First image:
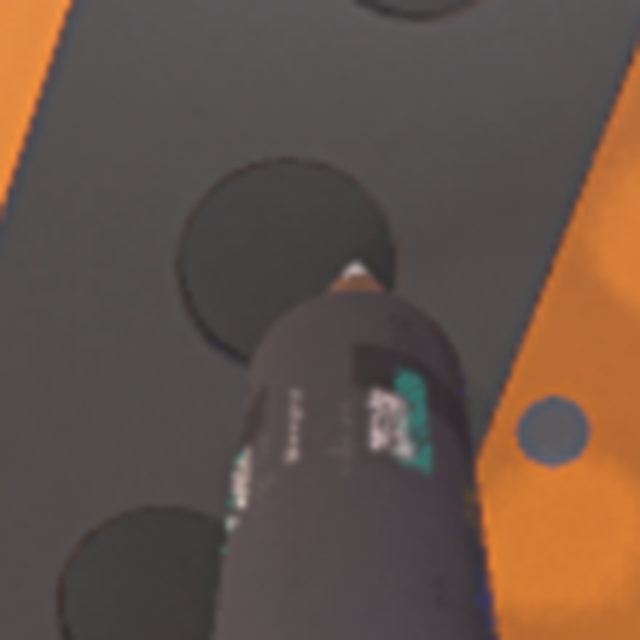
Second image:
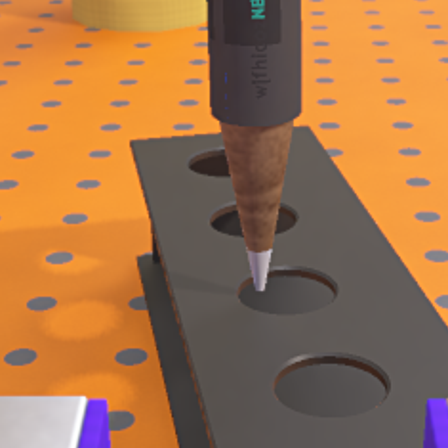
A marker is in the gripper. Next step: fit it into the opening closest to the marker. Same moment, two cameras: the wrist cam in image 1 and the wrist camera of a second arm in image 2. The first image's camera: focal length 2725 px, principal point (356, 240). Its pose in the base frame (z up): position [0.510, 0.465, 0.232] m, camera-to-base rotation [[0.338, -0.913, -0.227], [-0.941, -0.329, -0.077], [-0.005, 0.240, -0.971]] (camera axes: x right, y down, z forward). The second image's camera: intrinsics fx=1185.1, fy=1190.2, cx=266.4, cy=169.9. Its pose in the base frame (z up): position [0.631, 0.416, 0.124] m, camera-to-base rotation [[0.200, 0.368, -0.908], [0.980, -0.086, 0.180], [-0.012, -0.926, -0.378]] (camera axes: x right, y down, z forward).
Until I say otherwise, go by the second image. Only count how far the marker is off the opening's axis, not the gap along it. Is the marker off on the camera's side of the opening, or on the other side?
the camera's side
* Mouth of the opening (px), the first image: (289, 269)
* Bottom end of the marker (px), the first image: (356, 274)
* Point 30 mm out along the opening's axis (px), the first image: (276, 383)
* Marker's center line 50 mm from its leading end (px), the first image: (356, 491)
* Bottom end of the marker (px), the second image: (260, 289)
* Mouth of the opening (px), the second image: (286, 289)
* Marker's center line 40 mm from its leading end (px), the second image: (255, 54)
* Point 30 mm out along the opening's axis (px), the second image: (285, 119)
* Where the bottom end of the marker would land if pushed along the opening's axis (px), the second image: (260, 297)
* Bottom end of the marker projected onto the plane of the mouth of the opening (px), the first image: (356, 269)
